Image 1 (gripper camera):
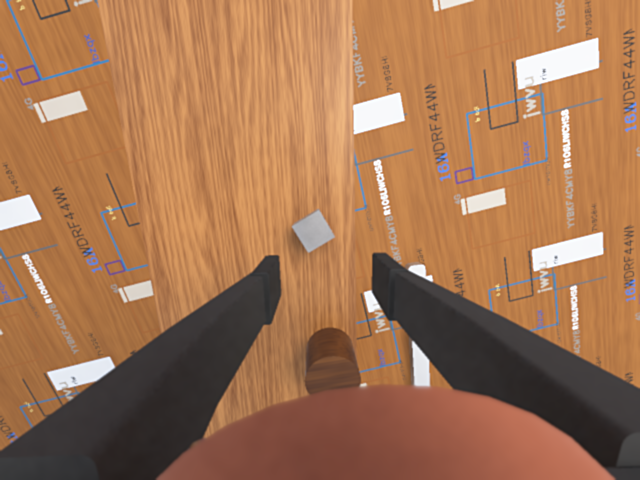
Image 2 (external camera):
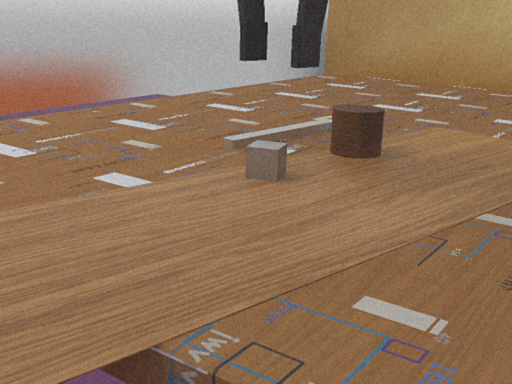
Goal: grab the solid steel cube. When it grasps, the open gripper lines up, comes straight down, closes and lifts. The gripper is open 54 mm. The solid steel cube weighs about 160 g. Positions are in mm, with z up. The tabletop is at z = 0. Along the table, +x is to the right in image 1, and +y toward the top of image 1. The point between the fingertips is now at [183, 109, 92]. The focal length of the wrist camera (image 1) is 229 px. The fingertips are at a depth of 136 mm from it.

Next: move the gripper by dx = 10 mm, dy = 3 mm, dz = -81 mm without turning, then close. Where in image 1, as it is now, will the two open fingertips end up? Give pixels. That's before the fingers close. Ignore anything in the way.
[303, 242] and [361, 241]

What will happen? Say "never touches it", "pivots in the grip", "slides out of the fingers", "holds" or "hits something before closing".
hits something before closing

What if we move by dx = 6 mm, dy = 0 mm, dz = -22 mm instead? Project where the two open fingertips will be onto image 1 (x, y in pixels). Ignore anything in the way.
[293, 264] and [372, 262]

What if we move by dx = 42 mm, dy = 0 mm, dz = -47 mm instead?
[342, 255] and [409, 253]

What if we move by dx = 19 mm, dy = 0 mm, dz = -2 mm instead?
[313, 274] and [402, 271]

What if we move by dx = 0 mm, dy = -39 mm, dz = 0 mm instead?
[282, 336] and [368, 333]

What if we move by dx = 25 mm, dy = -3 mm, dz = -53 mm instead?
[321, 257] and [386, 255]

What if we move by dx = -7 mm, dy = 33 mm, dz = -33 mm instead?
[276, 215] and [352, 214]

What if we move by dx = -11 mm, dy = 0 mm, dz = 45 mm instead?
[234, 314] and [370, 310]

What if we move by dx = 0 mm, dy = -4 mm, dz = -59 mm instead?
[291, 256] and [354, 255]
